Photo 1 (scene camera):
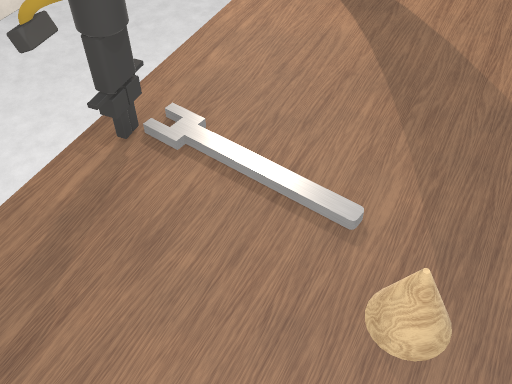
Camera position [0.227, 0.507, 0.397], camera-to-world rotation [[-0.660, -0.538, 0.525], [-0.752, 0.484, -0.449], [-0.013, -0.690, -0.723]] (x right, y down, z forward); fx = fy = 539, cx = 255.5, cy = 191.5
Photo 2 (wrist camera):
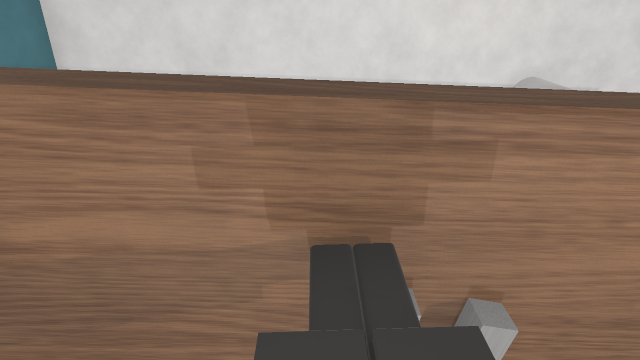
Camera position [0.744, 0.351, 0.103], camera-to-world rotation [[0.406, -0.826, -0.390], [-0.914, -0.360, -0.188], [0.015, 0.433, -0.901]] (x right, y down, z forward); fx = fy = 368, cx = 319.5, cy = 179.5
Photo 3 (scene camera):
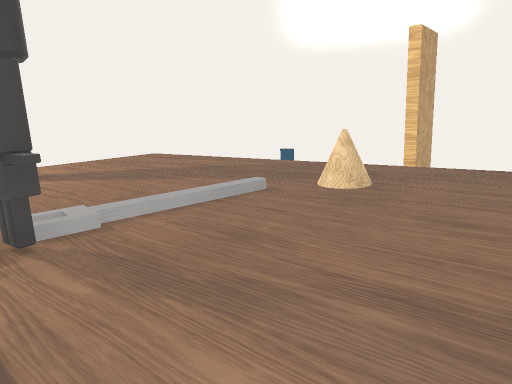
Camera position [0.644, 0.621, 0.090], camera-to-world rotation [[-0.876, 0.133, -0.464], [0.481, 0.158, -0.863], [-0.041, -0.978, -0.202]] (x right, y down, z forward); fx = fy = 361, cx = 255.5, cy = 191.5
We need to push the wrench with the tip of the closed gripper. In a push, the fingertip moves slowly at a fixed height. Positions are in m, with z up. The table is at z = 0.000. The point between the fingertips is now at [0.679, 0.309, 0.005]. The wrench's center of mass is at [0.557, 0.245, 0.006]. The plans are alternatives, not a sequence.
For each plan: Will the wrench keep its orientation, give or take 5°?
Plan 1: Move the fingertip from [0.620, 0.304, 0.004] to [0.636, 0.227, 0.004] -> No.
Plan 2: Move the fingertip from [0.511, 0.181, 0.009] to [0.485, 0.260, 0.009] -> No.
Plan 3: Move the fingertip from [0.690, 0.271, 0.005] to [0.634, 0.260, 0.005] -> Yes.
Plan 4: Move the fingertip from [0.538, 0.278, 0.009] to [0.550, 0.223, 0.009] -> No.
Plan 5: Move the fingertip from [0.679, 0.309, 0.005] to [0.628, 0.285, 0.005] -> Yes.
